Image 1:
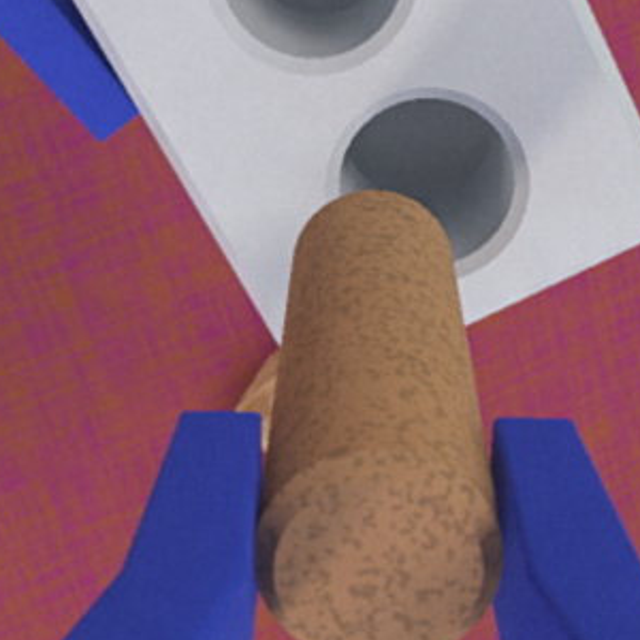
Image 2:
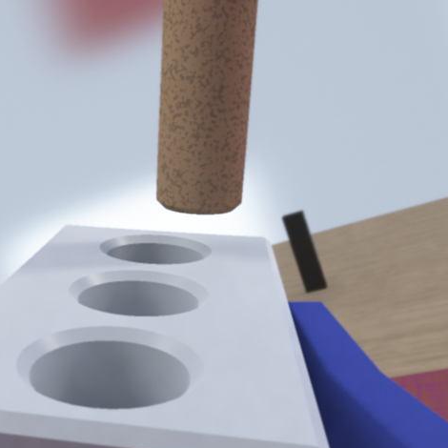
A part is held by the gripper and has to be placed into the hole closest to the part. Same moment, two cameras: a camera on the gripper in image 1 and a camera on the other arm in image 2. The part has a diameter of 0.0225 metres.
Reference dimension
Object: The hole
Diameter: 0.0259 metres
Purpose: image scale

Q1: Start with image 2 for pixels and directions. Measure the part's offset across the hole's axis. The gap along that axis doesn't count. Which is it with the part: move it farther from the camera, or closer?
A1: Move it closer to the camera, 2 mm.
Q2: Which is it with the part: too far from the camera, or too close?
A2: Too far from the camera, 2 mm.
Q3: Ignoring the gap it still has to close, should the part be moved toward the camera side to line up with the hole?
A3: Yes
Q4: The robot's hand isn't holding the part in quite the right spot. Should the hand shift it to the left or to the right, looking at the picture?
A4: It should shift it to the left.
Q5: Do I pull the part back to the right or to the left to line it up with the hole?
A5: left
